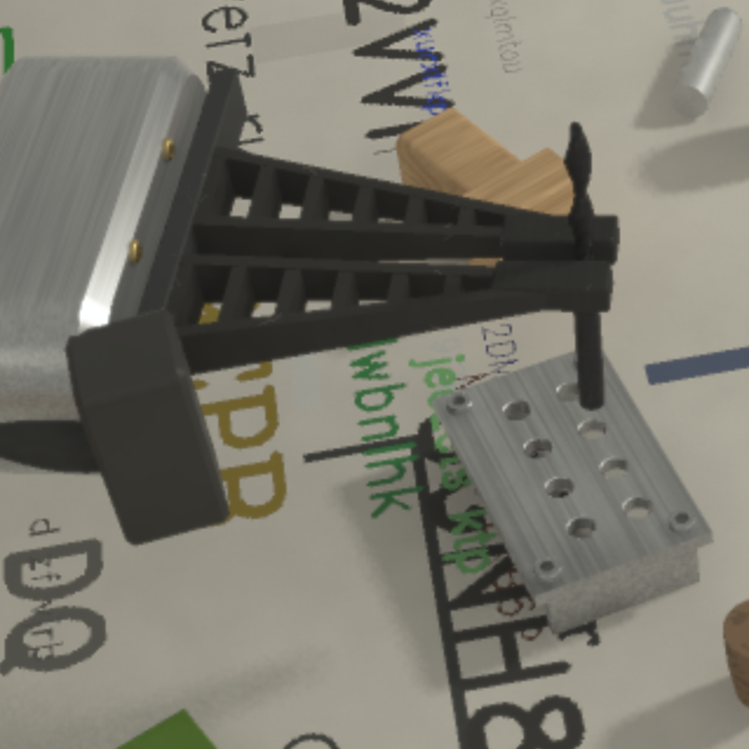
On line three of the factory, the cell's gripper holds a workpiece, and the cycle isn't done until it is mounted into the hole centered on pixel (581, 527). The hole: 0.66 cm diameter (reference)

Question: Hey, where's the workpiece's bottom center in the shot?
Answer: (592,404)
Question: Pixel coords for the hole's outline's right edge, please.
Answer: (595,525)
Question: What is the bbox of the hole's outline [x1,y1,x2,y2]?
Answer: [568, 516, 595, 537]
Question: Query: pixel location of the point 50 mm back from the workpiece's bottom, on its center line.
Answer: (581,226)
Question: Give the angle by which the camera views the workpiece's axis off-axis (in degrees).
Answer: 50 degrees
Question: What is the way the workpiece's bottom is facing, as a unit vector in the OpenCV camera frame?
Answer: [0.04, 0.71, 0.71]
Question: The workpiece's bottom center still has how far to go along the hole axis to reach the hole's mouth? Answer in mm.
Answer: 32 mm
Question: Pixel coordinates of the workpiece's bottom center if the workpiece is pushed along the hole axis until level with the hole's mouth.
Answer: (603,496)
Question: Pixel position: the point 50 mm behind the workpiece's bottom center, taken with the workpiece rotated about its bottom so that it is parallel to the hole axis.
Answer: (572,241)
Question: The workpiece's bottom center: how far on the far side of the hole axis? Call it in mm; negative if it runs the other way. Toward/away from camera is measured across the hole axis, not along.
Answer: 9
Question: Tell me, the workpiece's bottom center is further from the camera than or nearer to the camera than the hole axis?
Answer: Further
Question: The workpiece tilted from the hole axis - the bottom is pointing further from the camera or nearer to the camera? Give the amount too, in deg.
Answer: Nearer, 5 degrees
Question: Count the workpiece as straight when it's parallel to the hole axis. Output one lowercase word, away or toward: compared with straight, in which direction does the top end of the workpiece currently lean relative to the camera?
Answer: away
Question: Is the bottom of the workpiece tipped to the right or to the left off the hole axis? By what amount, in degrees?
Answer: Left, 3 degrees
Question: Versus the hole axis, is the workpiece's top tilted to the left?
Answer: No
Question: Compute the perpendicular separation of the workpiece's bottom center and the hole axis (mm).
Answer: 11 mm
